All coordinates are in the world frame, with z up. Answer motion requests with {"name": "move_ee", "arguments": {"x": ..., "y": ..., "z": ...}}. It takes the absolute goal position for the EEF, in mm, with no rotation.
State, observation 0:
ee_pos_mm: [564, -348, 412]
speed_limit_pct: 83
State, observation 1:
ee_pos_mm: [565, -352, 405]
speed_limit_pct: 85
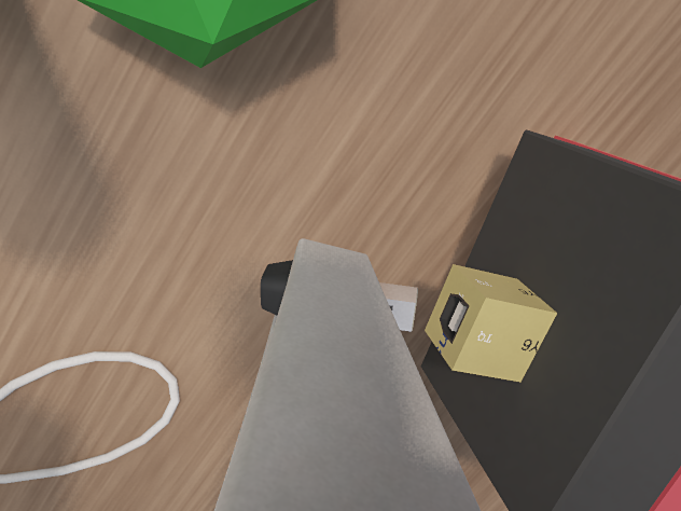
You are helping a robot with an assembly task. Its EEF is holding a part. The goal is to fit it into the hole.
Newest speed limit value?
85%
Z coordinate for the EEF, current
405 mm
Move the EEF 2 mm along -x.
{"name": "move_ee", "arguments": {"x": 563, "y": -352, "z": 405}}
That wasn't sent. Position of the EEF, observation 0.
[564, -348, 412]
